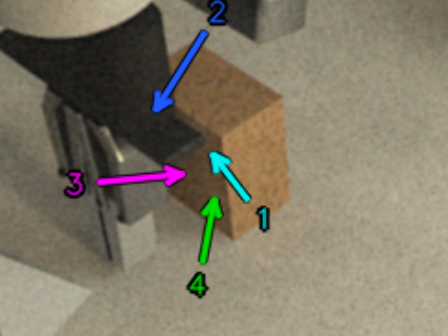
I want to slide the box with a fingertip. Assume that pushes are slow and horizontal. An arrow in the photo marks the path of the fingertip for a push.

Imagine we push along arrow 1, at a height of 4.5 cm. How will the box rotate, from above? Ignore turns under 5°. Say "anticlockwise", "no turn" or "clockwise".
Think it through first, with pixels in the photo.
The push goes from (247, 199) to (213, 154).
In the photo, it goes mostly up.
The center of mass is at (214, 140). Projected to the push's height, it's at (212, 123).
The push's line passes left of the center of mass.
Pushing up, left of the center of mass, turns it clockwise.
Answer: clockwise
